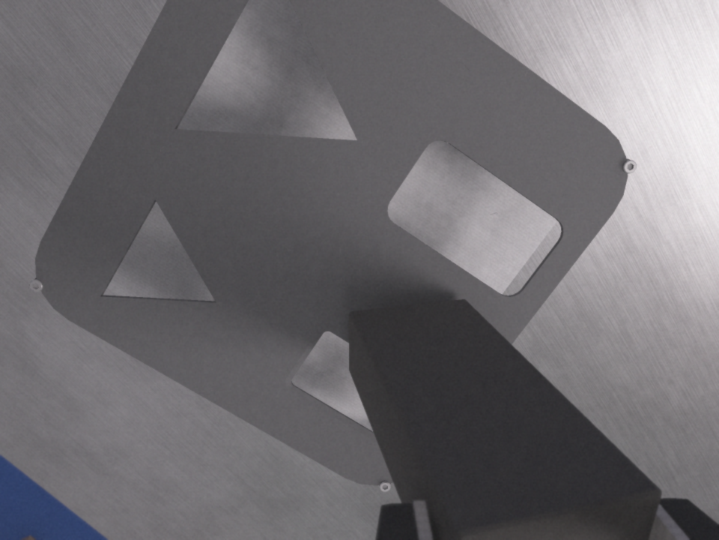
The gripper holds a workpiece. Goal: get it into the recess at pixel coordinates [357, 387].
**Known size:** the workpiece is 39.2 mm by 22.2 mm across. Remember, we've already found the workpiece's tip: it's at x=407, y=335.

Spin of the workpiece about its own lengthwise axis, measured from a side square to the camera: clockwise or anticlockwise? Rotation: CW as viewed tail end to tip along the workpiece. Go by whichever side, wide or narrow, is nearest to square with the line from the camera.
Clockwise
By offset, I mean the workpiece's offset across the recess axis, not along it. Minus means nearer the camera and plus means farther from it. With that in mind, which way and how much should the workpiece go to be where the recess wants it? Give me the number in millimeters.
+19.0 mm
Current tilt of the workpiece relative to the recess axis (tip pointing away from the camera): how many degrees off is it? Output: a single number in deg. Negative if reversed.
-10.1
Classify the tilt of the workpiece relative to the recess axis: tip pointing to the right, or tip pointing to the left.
Left
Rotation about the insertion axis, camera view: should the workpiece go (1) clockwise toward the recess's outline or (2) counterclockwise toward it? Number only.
1
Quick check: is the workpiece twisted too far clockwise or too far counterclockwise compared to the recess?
counterclockwise
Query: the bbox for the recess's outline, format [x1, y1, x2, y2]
[288, 330, 425, 442]
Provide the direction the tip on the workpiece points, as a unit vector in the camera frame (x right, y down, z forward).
[-0.23, -0.36, 0.90]
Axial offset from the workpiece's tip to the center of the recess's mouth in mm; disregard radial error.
5.8 mm
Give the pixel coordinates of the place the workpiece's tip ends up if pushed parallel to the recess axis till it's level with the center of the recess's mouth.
x=405, y=329
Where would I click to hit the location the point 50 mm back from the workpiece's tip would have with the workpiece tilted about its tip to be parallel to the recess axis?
x=431, y=414
